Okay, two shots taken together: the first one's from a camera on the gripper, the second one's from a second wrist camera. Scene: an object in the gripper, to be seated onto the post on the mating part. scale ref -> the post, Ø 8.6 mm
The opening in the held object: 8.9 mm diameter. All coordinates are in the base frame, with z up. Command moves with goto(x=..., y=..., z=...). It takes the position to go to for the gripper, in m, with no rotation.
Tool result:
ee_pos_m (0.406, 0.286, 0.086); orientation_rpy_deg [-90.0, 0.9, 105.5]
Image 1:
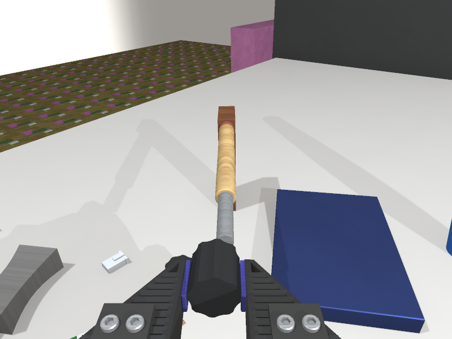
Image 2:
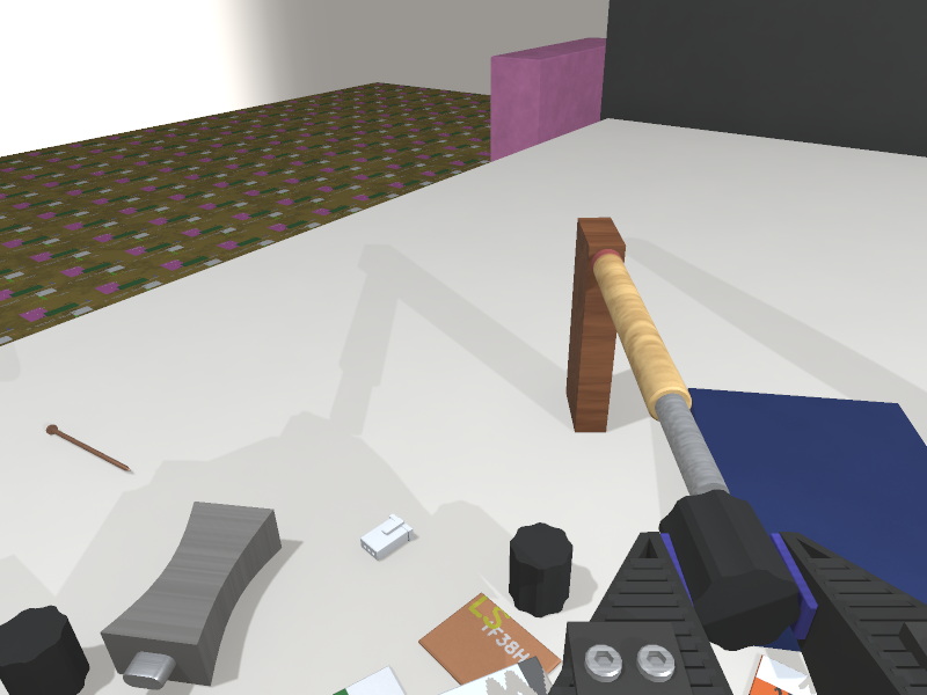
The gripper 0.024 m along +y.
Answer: goto(x=0.406, y=0.310, z=0.086)
